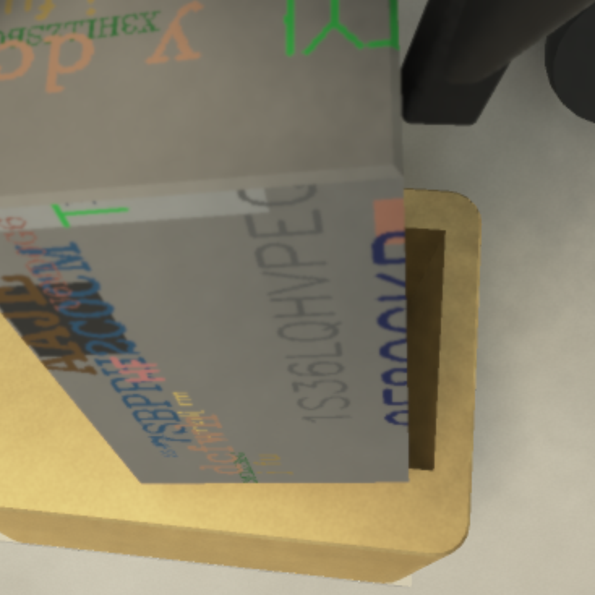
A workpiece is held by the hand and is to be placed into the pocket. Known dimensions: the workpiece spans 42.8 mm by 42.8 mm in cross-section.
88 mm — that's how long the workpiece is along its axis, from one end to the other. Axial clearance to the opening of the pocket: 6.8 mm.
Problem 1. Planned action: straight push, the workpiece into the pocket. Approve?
No. Swing the workpiece's tail end 10 degrees to the right and 5 degrees nearer to the camera, pivoting on its tip. Turn it 4 degrees clockwise, as seen from its tail end. Shift the workpiece 6 mm to the right and 8 mm further from the camera. Then guide it straight in.
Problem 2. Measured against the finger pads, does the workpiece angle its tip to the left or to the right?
right
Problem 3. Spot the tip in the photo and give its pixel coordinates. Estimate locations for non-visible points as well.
(273,362)
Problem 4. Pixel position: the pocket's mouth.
(312,336)
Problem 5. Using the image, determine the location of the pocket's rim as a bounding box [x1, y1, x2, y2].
[175, 213, 445, 471]
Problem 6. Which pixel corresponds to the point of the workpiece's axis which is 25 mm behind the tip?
(252,295)
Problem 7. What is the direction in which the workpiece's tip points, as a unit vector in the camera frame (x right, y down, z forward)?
[0.25, 0.37, 0.90]
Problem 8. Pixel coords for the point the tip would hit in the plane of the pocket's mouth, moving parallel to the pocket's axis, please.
(272,372)
